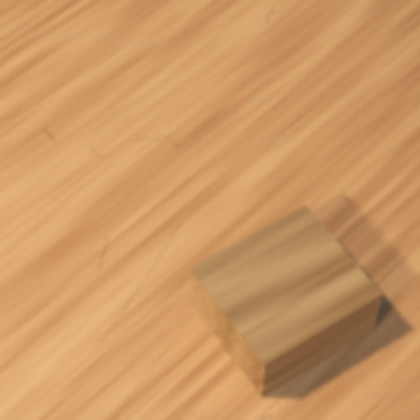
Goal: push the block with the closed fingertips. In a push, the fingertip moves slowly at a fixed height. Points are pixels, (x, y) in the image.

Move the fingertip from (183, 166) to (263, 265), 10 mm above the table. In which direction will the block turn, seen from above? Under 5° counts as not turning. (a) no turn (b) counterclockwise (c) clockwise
a

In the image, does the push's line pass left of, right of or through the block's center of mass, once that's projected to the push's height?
Through it

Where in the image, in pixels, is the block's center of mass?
(283, 299)

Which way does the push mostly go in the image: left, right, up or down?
down
